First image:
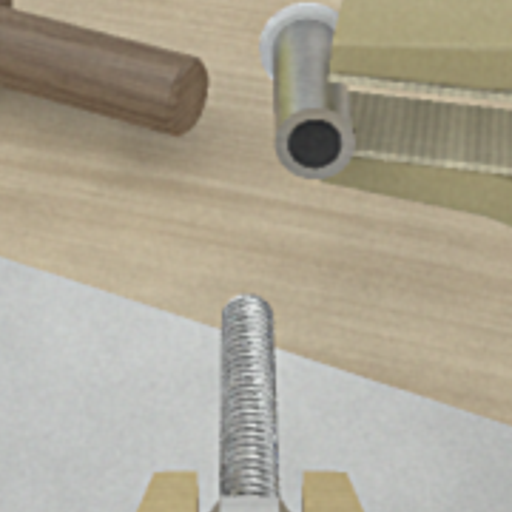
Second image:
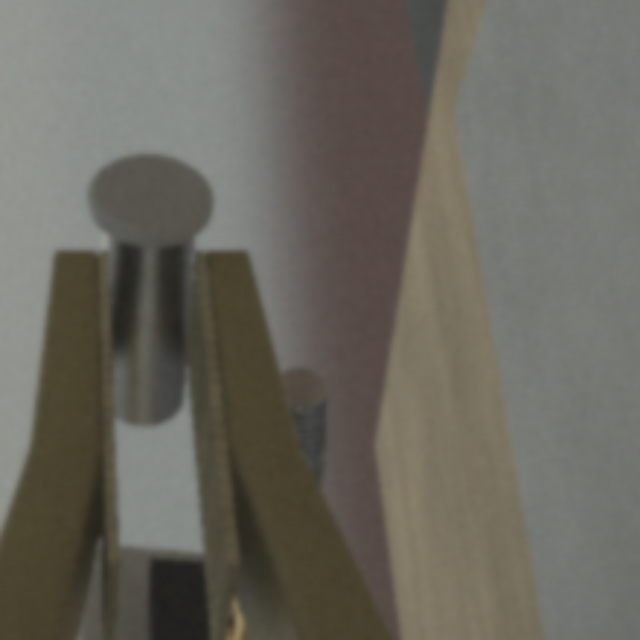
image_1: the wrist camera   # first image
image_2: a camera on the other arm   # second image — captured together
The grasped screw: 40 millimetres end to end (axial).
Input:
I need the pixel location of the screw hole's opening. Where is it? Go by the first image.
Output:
[314, 143]

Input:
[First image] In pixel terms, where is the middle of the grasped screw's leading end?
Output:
[247, 314]

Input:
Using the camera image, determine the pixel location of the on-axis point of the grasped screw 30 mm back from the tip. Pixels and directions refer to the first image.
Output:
[249, 502]

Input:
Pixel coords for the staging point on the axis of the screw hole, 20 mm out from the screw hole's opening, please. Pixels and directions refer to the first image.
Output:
[322, 234]

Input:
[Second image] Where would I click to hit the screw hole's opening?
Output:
[141, 391]

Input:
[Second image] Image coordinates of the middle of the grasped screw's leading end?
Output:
[300, 386]

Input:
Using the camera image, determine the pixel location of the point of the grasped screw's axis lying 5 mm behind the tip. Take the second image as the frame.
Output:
[299, 417]

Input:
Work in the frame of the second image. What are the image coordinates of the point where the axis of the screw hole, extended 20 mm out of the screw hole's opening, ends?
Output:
[136, 516]

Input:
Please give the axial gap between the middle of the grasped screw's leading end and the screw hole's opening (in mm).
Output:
6.5 mm

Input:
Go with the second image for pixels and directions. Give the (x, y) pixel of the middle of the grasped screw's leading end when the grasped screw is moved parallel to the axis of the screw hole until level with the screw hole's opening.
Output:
[305, 344]

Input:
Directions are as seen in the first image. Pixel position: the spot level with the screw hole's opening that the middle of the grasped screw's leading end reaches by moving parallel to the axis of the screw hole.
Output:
[247, 283]

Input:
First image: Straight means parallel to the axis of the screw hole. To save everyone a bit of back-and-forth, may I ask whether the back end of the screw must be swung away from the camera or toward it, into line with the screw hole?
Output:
Toward

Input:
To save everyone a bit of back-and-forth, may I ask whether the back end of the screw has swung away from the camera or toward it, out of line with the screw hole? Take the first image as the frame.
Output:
Away

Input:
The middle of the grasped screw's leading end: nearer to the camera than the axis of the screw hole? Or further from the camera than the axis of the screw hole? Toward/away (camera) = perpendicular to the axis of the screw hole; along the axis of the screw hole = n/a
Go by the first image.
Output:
Further

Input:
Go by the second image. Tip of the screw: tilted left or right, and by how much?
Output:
Left by 4°

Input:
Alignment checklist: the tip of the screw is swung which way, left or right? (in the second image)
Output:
left
